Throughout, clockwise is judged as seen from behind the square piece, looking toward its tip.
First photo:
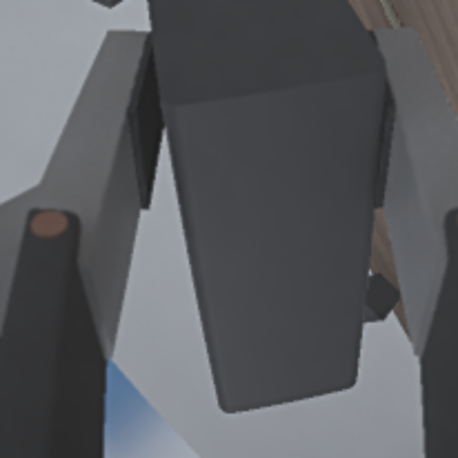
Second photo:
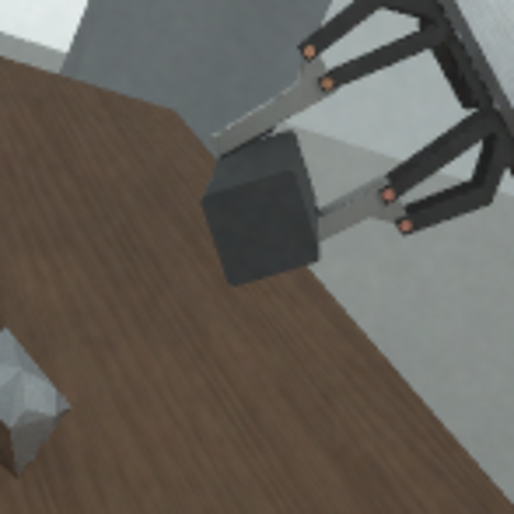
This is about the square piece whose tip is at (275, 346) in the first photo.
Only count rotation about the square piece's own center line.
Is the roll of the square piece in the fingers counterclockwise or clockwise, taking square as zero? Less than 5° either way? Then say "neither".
counterclockwise
